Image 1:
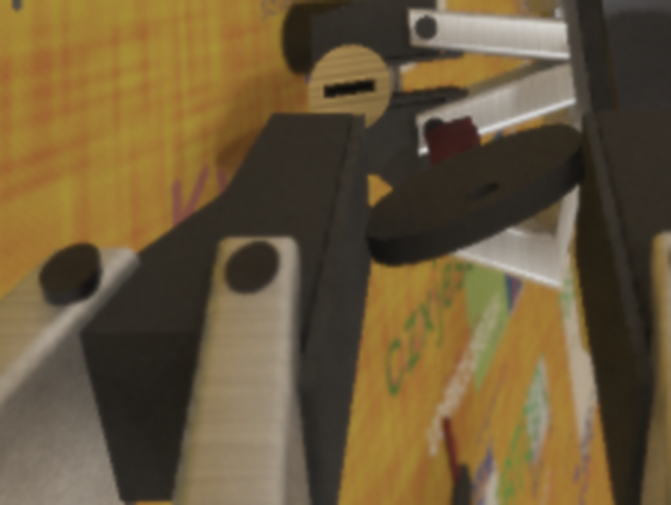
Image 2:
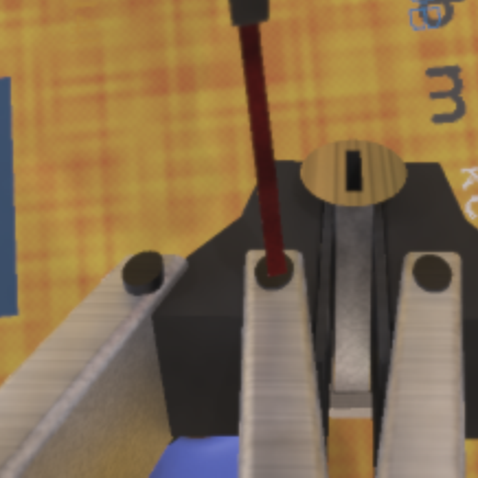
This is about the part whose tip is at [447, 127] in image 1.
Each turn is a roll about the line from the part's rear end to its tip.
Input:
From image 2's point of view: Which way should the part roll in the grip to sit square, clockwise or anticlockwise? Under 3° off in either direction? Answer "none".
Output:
Clockwise
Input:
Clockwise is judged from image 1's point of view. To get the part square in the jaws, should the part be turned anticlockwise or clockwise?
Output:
Clockwise
